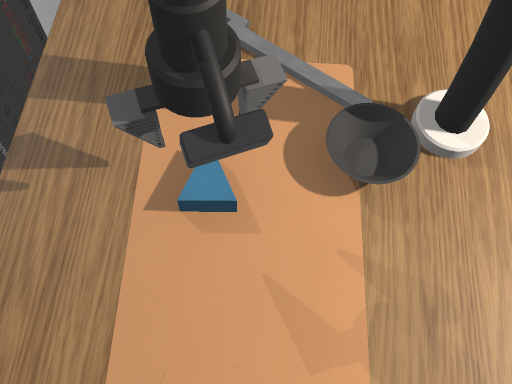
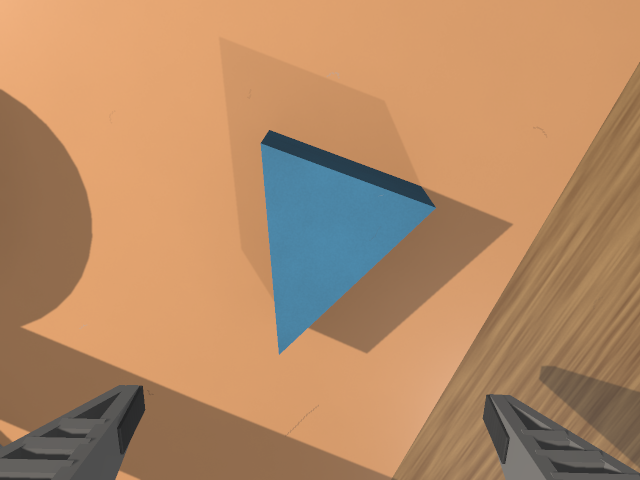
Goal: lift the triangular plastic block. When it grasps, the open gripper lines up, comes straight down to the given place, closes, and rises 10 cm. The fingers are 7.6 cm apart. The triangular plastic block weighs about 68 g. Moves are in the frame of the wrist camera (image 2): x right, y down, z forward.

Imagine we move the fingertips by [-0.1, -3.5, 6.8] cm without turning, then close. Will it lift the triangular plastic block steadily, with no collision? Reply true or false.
false

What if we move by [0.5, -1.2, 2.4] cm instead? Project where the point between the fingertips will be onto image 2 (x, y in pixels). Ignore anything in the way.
[335, 329]

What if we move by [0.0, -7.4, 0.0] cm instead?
[314, 72]

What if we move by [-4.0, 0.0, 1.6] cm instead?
[157, 383]

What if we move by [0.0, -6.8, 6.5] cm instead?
[316, 146]

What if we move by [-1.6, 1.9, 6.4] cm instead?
[268, 400]

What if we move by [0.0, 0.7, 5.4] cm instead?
[316, 374]

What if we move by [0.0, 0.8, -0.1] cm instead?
[314, 441]

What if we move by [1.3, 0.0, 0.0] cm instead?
[373, 402]
